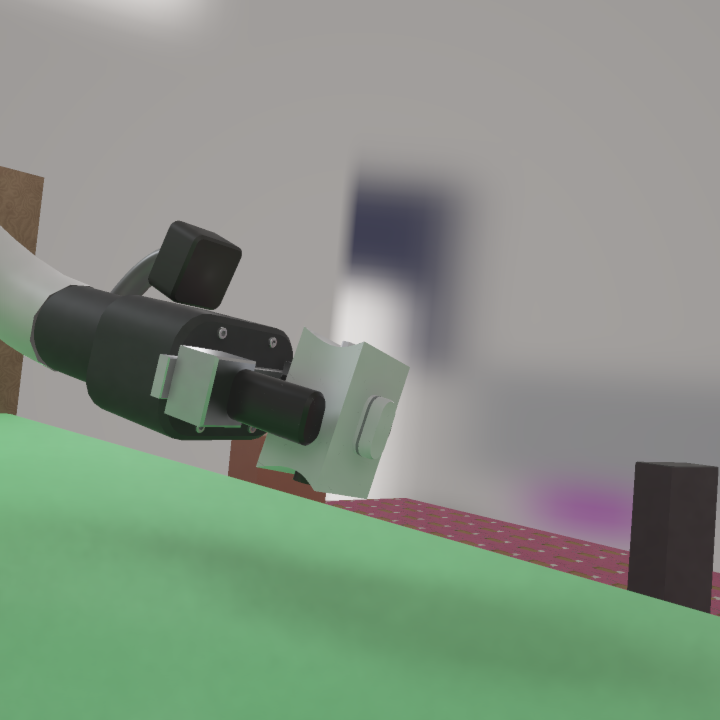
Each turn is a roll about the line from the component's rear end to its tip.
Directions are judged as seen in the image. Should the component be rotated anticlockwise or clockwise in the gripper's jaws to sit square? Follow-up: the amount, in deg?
9° anticlockwise

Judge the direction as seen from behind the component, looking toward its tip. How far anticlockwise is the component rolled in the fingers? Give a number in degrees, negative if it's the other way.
9

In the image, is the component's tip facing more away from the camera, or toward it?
toward

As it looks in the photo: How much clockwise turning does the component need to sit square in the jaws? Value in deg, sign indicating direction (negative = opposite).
-9

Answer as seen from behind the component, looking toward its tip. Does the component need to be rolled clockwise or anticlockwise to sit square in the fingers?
clockwise
